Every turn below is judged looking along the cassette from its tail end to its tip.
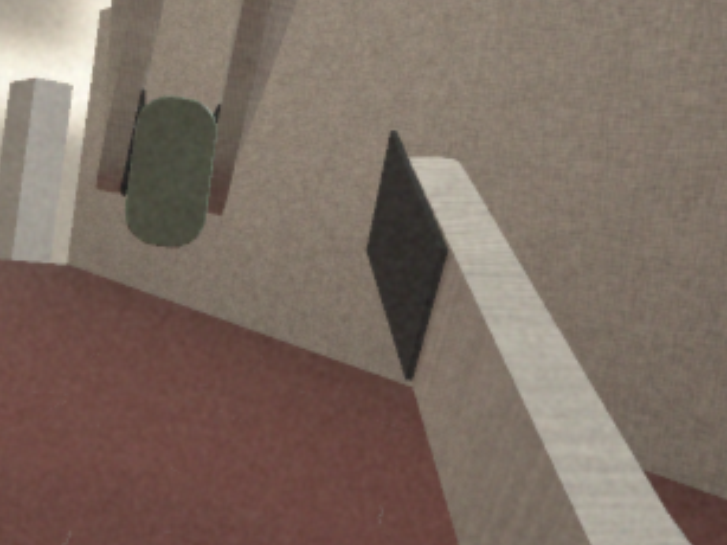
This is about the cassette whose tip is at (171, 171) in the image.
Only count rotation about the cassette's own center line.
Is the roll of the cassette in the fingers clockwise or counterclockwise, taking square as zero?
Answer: clockwise
